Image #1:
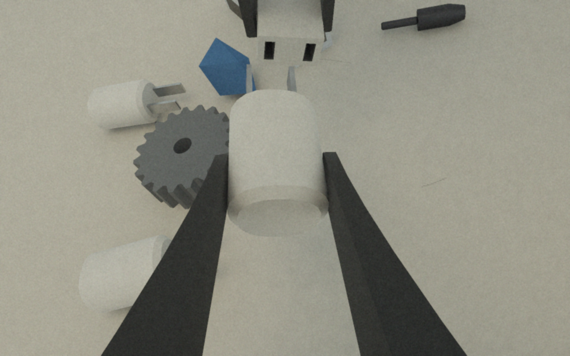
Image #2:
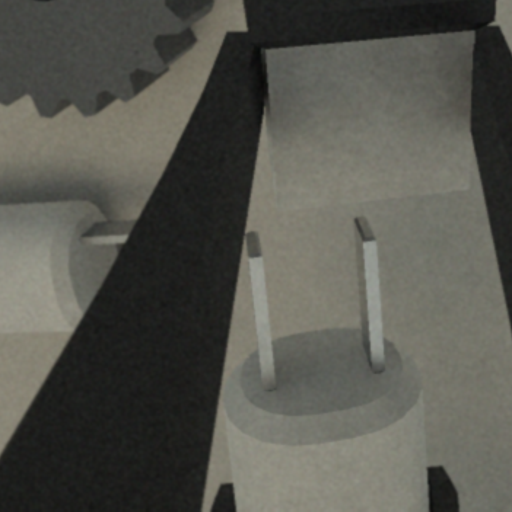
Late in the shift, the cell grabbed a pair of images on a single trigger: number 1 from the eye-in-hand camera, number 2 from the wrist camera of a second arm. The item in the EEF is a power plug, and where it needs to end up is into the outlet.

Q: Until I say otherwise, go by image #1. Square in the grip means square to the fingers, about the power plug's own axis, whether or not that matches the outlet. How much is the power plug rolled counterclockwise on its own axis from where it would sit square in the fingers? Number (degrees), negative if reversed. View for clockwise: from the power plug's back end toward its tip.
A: -6

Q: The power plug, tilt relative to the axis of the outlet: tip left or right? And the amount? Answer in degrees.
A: Left, 2°

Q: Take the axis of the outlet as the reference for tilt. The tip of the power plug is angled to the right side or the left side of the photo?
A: It is angled to the left side.

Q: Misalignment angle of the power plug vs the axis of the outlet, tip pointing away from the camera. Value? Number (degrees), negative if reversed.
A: +11

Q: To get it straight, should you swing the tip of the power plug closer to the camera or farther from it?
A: closer

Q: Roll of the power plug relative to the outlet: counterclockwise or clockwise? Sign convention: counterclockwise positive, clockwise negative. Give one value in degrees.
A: -1
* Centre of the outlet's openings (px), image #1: (289, 51)
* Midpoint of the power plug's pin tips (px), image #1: (269, 72)
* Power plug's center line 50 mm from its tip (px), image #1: (278, 213)
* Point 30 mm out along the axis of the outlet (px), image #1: (293, 133)
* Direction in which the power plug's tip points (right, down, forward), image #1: [-0.07, -0.81, 0.58]
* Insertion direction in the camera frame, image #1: [-0.03, -0.91, 0.41]
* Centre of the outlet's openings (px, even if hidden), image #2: (364, 168)
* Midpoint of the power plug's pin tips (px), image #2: (309, 234)
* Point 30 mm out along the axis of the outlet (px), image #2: (368, 370)
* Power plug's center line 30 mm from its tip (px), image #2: (329, 457)
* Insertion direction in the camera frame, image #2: [-0.02, -0.89, -0.46]
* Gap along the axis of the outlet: 8.3 mm
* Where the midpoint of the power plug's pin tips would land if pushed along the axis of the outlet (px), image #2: (305, 172)
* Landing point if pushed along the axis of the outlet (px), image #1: (269, 51)

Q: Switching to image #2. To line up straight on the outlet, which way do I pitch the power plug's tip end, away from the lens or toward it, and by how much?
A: Toward the lens, 11°
